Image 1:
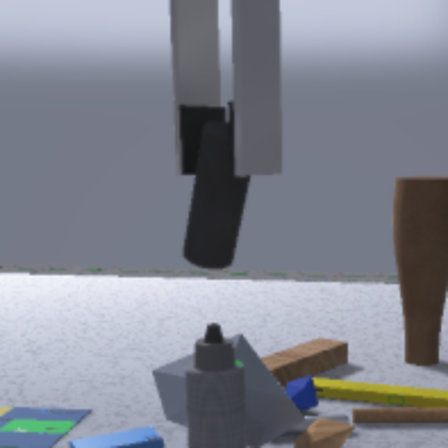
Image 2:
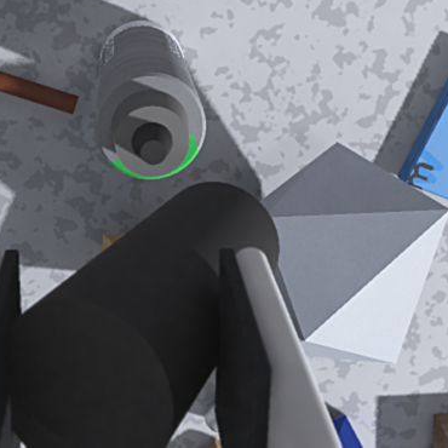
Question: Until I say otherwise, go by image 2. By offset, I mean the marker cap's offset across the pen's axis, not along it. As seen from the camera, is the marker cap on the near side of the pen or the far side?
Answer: far

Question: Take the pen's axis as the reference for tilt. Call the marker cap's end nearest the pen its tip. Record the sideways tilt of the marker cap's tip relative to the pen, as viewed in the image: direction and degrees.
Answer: Right, 21°

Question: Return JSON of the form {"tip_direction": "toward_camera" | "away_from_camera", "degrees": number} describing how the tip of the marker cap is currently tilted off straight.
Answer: {"tip_direction": "away_from_camera", "degrees": 11}

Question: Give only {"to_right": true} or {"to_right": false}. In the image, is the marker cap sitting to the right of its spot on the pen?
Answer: {"to_right": true}

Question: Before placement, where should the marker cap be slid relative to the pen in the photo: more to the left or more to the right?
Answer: It should be slid more to the left.
